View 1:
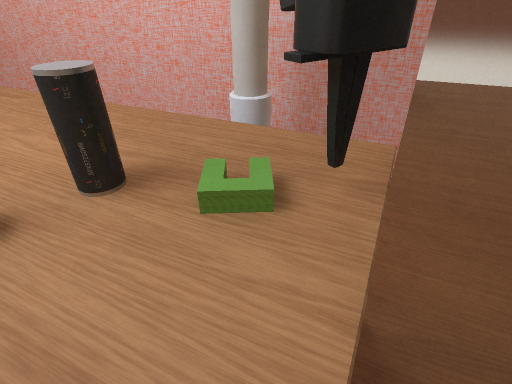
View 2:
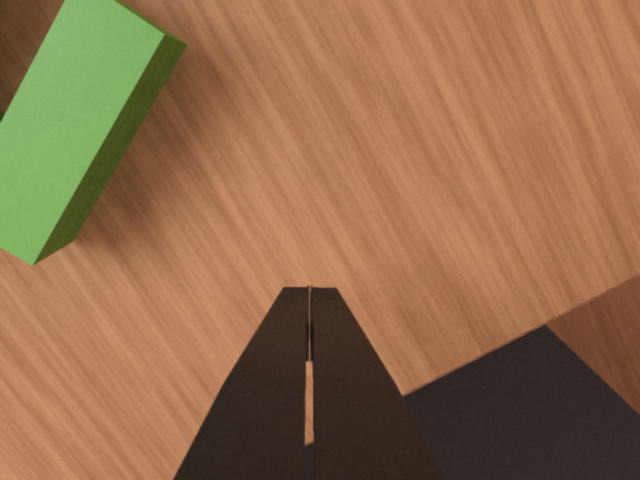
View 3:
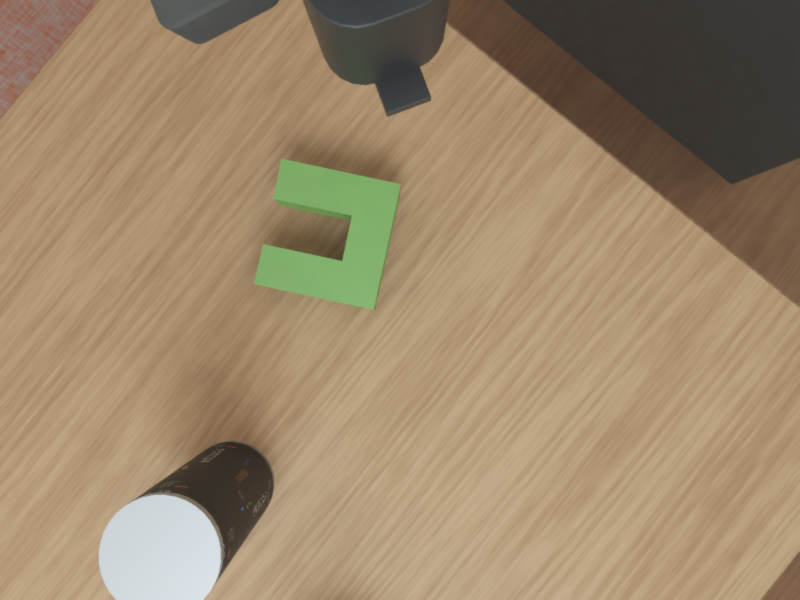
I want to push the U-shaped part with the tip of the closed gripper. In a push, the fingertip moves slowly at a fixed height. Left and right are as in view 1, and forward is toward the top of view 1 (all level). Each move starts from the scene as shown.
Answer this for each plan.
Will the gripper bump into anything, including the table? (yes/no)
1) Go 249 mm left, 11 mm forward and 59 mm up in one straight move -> yes
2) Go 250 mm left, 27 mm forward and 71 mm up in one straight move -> yes
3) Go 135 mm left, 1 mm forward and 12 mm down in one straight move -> yes
